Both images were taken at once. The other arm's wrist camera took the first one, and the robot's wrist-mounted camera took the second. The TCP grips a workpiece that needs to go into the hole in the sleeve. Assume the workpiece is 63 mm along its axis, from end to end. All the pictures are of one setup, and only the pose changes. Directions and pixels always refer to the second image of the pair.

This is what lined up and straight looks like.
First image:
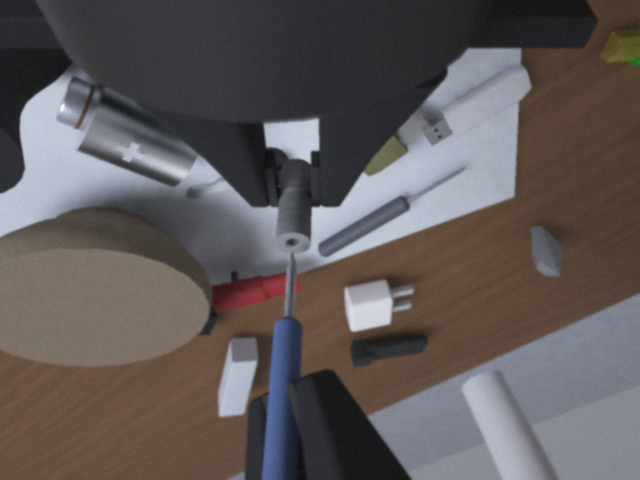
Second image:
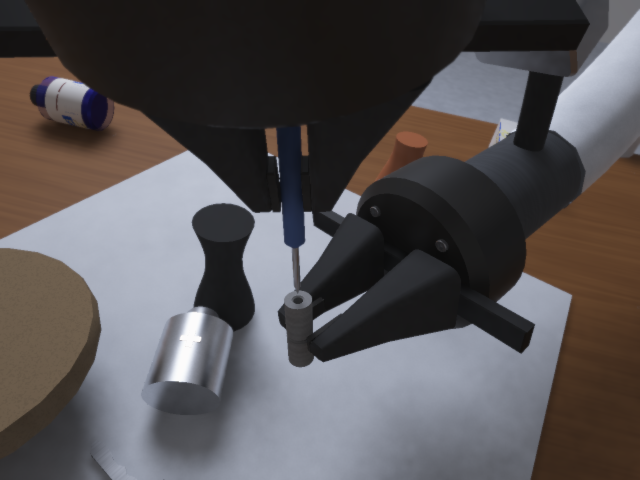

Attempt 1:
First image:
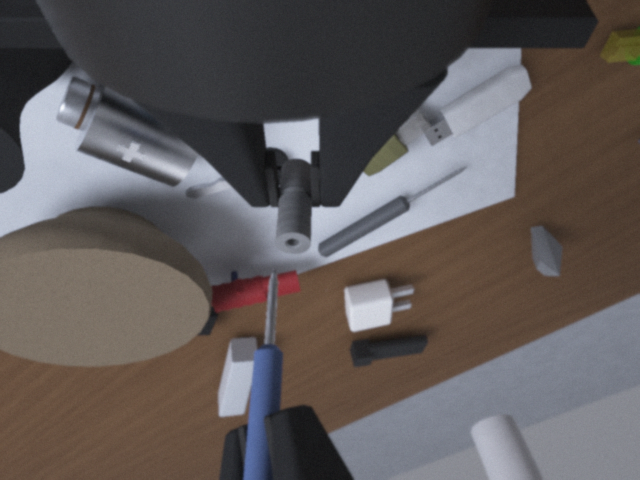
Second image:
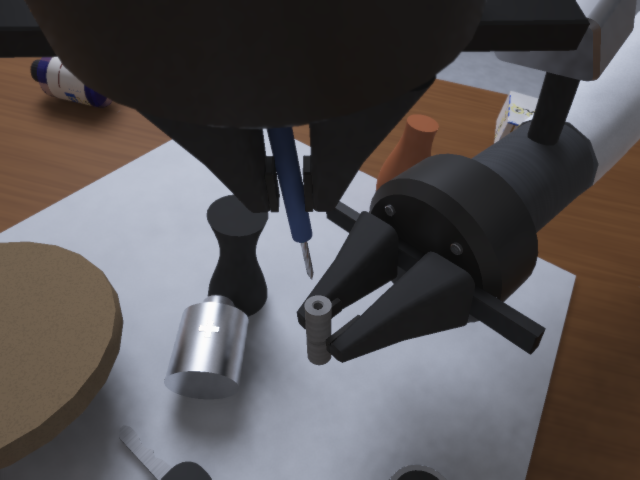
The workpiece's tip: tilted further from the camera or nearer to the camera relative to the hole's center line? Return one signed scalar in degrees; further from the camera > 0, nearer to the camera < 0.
+5
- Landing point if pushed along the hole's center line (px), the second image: (312,297)
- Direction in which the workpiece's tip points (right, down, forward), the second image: [0.12, 0.73, 0.67]

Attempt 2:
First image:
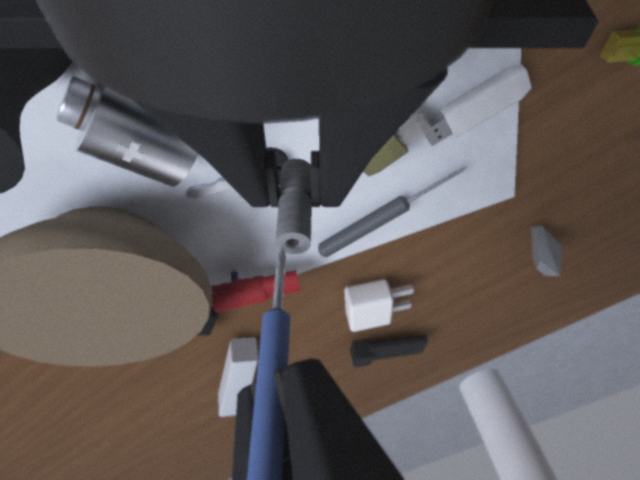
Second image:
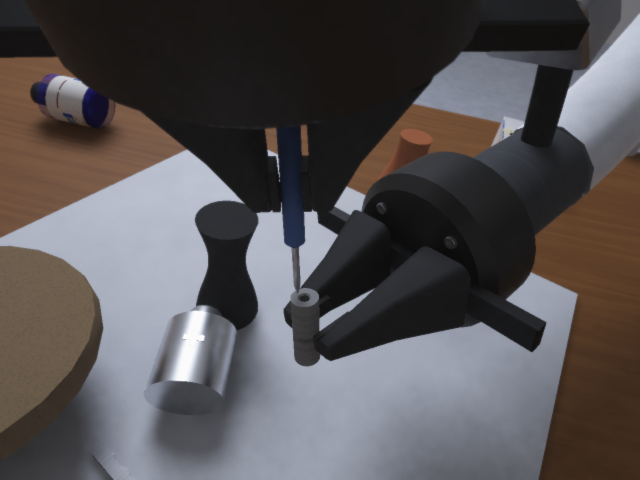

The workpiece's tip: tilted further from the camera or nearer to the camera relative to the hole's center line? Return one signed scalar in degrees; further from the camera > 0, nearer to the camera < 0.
0
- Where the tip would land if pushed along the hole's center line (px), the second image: (297,293)
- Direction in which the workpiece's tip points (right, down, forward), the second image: [0.01, 0.85, 0.53]

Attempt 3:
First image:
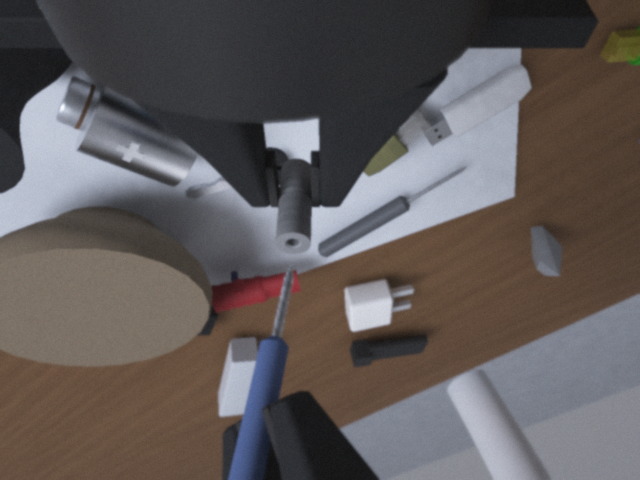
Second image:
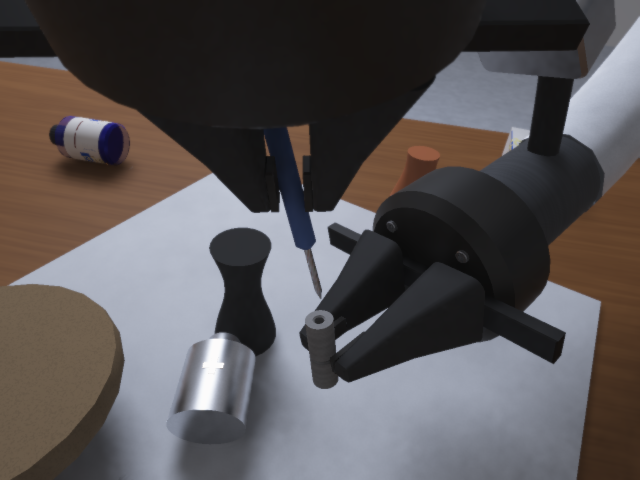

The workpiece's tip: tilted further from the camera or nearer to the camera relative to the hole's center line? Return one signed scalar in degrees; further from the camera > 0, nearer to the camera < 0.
-4
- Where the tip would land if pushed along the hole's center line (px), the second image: (322,317)
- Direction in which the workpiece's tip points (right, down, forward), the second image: [0.22, 0.88, 0.42]

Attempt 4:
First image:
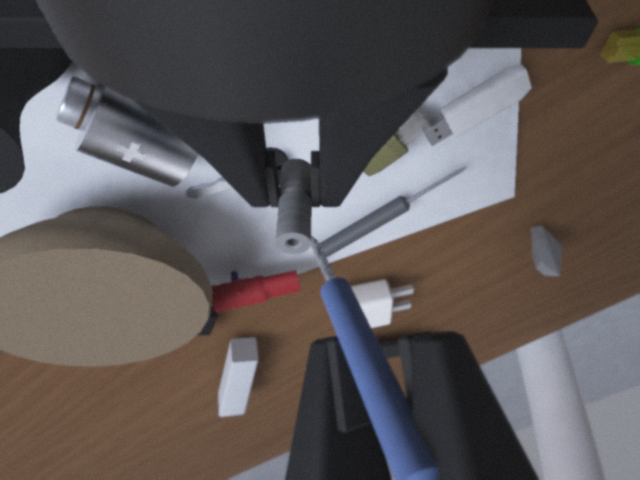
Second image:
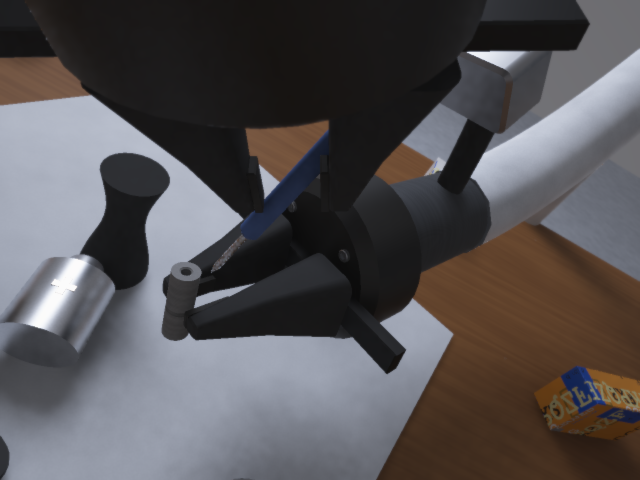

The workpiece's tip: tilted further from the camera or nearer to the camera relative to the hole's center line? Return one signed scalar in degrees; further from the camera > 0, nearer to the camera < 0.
+3
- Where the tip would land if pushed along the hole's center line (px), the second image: (210,276)
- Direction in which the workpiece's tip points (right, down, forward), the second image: [-0.66, 0.63, 0.41]
